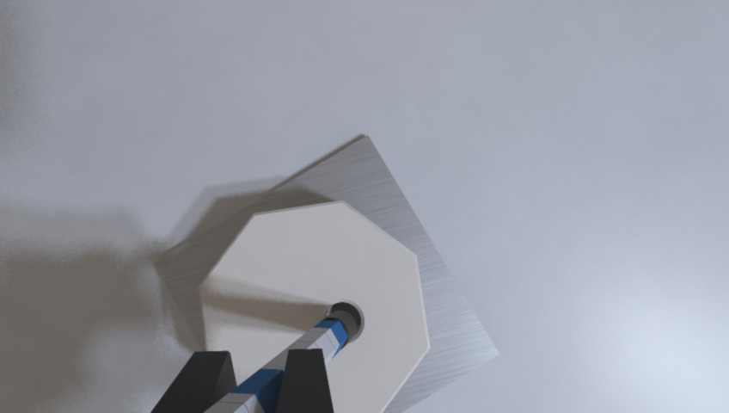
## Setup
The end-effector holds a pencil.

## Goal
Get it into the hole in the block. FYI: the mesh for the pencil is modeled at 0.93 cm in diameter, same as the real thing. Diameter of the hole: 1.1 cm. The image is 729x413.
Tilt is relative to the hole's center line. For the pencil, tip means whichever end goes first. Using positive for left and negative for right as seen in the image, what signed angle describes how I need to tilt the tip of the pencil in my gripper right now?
9°

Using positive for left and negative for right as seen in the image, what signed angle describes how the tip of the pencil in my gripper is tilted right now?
-9°

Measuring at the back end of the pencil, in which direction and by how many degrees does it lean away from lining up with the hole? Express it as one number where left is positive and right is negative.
+9°

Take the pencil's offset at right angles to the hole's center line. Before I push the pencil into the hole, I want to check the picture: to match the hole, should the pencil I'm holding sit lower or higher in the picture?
higher

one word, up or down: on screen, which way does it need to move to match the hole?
up

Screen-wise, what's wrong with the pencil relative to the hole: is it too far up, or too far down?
It's too far down on the screen.

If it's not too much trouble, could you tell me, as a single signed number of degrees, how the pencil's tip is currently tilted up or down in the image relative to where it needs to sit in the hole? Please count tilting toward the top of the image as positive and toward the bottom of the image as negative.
+5°

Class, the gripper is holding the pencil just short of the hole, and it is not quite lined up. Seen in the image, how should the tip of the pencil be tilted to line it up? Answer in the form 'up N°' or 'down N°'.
down 5°

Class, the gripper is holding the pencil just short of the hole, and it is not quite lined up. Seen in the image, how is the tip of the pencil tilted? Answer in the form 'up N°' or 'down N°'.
up 5°
